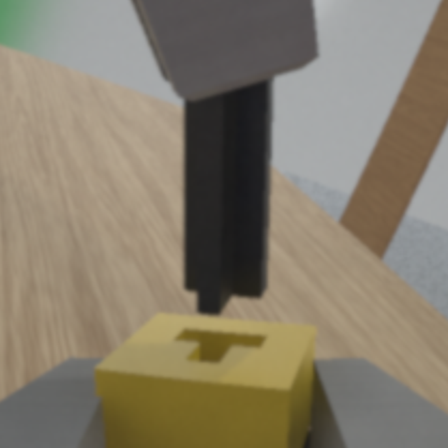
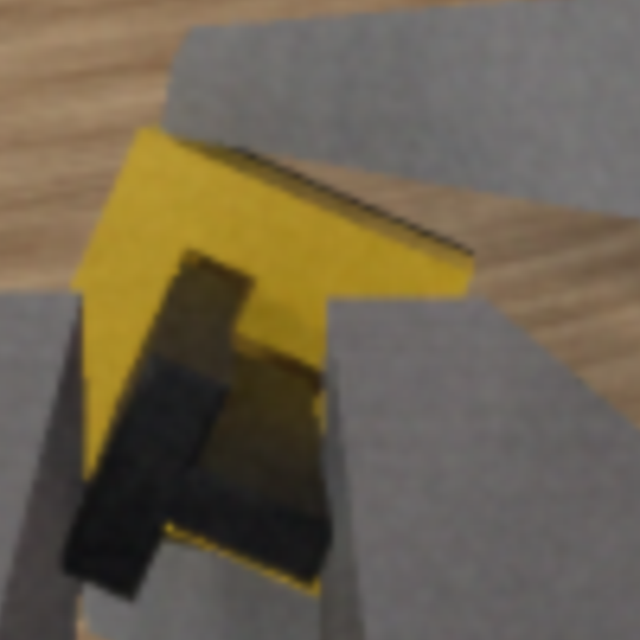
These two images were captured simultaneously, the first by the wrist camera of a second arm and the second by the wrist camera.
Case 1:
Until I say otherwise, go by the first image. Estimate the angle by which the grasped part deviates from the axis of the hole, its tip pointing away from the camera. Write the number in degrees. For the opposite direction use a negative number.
+6

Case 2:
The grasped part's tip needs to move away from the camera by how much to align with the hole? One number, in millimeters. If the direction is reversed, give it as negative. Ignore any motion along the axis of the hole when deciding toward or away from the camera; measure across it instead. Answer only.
+0.2

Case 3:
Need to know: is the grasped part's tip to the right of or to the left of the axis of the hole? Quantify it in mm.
0.6 mm right

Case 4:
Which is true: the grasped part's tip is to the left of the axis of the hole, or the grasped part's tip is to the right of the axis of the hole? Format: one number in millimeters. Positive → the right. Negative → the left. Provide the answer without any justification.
+0.6

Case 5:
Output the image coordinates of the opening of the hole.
[214, 346]

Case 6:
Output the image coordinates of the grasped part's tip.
[219, 301]

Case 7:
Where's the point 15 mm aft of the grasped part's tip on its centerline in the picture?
[220, 193]

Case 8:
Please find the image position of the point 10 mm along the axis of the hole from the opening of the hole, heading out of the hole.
[214, 276]

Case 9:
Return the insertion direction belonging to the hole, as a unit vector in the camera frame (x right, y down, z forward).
[-0.01, 0.98, 0.18]

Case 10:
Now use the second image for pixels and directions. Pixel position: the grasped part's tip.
[224, 369]

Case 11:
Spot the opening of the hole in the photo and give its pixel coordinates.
[231, 366]

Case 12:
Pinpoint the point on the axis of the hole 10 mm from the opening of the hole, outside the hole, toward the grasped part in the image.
[214, 386]

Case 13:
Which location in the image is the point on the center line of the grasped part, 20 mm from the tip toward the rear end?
[220, 419]

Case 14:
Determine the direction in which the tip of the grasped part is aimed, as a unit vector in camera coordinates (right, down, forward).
[0.03, 0.06, 1.00]

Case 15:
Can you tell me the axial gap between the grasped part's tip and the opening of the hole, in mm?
6.5

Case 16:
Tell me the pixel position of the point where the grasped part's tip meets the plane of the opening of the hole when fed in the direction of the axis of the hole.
[235, 357]

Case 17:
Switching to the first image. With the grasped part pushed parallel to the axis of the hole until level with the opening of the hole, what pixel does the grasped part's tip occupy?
[219, 346]
